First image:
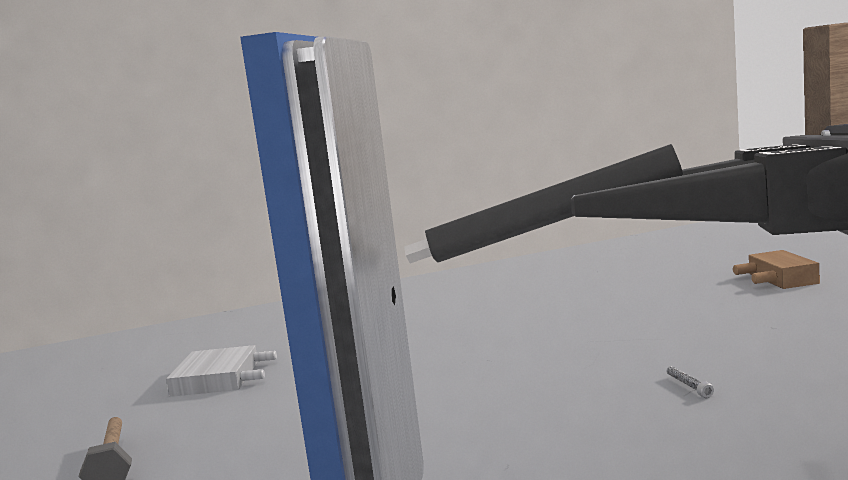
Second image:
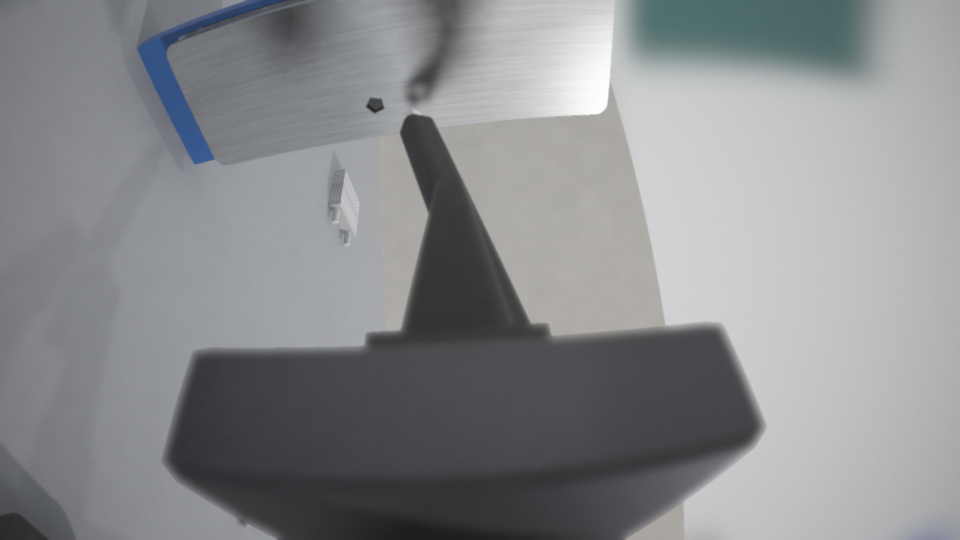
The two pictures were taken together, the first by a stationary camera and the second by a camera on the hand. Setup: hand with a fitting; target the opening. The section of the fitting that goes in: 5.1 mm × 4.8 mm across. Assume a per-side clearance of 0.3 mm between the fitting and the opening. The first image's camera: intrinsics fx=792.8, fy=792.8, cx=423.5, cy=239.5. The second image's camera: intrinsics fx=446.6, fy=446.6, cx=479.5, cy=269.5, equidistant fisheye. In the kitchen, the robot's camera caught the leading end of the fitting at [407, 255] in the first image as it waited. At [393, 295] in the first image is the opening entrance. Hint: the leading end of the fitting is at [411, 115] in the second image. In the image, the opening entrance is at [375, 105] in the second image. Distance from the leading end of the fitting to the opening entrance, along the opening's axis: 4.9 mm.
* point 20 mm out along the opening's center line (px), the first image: [463, 290]
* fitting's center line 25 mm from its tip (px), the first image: [490, 226]
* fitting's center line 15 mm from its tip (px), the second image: [423, 142]
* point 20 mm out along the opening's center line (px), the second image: [366, 141]
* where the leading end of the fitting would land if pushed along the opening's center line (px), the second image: [412, 107]
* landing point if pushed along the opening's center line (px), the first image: [390, 256]

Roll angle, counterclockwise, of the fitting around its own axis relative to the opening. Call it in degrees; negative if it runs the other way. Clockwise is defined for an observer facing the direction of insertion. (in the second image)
-28

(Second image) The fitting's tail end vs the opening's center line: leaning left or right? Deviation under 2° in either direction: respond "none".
right

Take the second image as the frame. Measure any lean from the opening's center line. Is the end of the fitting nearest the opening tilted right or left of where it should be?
left
